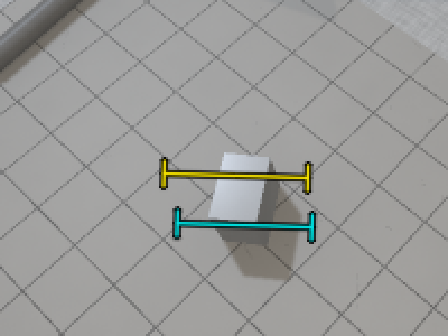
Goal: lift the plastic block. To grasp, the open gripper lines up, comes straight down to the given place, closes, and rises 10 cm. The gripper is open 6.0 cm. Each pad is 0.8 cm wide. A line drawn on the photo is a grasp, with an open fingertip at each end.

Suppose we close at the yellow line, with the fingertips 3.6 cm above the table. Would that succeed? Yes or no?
No
